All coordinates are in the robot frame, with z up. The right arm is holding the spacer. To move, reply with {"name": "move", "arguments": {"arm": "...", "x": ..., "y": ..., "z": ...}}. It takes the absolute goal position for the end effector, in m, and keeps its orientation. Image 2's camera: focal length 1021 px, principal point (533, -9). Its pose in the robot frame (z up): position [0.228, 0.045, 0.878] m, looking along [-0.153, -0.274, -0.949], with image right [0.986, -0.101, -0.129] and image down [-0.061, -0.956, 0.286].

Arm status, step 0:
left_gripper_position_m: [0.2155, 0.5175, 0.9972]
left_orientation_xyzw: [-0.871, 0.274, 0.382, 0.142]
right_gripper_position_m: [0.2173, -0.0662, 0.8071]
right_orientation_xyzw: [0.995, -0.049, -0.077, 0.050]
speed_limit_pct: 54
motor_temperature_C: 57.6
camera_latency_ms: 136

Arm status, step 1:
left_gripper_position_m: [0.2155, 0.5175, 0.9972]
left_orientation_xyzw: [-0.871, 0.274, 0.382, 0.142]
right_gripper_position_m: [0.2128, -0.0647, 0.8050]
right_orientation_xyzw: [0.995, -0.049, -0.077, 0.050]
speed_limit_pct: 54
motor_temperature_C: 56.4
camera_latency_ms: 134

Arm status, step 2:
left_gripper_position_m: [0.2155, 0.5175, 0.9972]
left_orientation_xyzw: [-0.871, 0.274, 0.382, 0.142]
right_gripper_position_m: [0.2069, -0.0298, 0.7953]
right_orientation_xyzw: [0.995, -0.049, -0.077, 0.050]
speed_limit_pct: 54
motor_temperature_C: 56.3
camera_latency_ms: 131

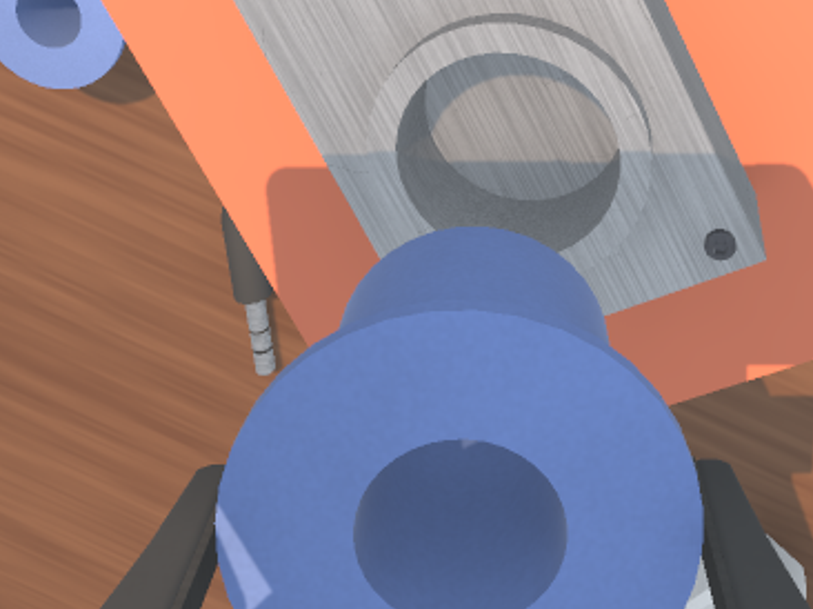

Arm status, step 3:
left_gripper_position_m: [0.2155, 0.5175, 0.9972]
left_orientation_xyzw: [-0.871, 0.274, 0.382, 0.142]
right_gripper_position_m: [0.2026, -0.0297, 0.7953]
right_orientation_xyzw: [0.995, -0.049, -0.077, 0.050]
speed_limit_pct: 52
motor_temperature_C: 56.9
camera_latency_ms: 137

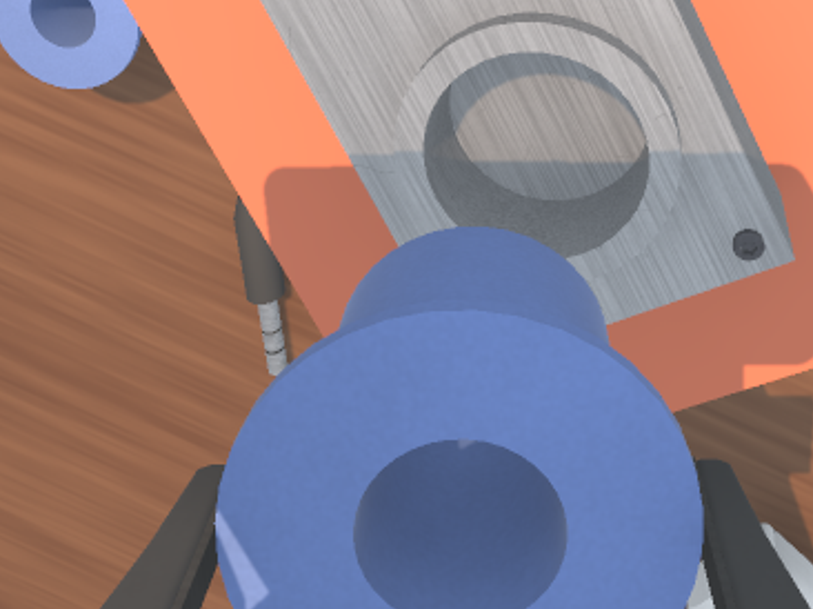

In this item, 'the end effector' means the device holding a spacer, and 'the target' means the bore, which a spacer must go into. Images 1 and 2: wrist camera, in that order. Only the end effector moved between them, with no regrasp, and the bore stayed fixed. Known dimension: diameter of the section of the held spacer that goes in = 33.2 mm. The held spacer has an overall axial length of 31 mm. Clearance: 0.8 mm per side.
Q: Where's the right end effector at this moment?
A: [0.2026, -0.0297, 0.7953]
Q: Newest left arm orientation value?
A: [-0.871, 0.274, 0.382, 0.142]
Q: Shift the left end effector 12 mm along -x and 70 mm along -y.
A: {"name": "move", "arguments": {"arm": "left", "x": 0.2035, "y": 0.4475, "z": 0.9972}}
